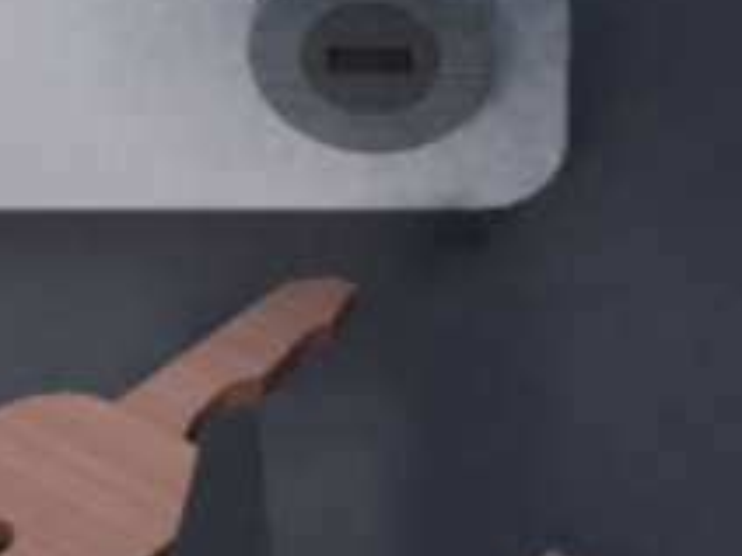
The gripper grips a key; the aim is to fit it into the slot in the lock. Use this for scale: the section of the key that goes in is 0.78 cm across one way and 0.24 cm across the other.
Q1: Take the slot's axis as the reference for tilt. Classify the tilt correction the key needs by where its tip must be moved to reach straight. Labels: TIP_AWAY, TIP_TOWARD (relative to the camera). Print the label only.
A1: TIP_TOWARD
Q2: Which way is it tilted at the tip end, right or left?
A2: right
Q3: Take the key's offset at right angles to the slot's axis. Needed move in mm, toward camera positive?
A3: 1.3 mm
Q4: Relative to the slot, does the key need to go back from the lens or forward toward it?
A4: Forward toward the lens, 1.3 mm.
